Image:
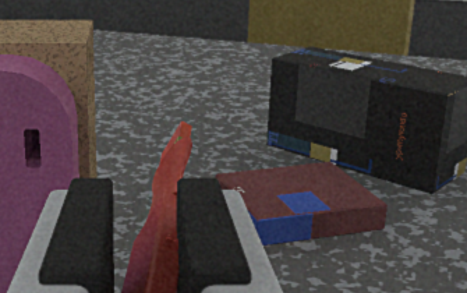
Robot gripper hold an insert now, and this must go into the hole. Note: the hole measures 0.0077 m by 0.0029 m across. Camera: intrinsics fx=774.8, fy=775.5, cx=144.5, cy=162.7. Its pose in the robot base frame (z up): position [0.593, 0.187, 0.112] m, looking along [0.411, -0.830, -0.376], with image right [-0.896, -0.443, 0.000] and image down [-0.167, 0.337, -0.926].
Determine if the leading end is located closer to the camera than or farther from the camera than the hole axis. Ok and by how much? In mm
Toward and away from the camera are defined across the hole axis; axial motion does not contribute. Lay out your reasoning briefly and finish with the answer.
Leading end at [176, 139], hole at [32, 148]
Gap along the axis ≈ 18.8 mm
Pushed straight in, it lands at [172, 103]
Its miss has a component of 66.5 px closer to the camera
Scale that way ≈ 5.18 px/mm
Offset = 66.5 / 5.18 = 12.8 mm
So: Closer, 12.8 mm
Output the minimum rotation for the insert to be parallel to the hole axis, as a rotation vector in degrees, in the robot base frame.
[4, 2, 7]
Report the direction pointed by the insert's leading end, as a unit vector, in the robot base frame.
[0.33, -0.94, 0.07]
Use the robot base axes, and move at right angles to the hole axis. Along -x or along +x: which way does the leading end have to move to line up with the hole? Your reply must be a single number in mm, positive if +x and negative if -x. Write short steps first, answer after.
Move right ≈ -24.0 mm, along [-0.88, -0.44, -0.17]
Move farther from the camera ≈ 12.8 mm, along [0.15, 0.07, -0.99]
x: -24.0 × -0.88 + 12.8 × 0.15 = 23.0 mm
So: 23.0
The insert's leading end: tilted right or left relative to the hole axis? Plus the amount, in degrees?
Right, 6 degrees
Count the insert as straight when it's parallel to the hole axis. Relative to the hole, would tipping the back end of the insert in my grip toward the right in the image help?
Yes
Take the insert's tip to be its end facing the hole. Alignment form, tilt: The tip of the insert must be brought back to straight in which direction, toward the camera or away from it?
The tip must be brought back 5° away from the camera.
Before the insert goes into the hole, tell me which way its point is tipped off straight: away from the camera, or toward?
Toward
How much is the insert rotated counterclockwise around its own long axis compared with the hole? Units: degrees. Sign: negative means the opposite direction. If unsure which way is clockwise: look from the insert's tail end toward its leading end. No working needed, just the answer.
-28
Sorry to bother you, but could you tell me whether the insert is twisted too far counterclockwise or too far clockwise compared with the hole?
Clockwise
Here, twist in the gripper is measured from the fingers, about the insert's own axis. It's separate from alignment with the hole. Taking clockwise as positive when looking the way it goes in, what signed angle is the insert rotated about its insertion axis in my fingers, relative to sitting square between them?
27°
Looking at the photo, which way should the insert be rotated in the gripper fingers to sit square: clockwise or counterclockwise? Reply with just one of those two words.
counterclockwise
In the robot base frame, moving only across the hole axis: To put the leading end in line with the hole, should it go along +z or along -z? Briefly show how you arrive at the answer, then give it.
Move right ≈ -24.0 mm, along [-0.88, -0.44, -0.17]
Move farther from the camera ≈ 12.8 mm, along [0.15, 0.07, -0.99]
z: -24.0 × -0.17 + 12.8 × -0.99 = -8.6 mm
So: -z
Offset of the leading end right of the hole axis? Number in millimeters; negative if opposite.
24.0
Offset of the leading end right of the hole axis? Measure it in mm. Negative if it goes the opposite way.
24.0
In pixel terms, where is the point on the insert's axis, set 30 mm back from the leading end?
[157, 240]
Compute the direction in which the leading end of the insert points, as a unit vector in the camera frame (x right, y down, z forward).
[0.12, -0.44, 0.89]
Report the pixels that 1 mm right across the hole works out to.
5.5
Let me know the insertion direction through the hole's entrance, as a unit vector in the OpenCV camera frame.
[0.00, -0.38, 0.93]
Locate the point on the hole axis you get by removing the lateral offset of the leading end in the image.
[16, 190]
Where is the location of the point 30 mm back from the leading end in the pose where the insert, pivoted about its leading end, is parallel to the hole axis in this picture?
[186, 225]
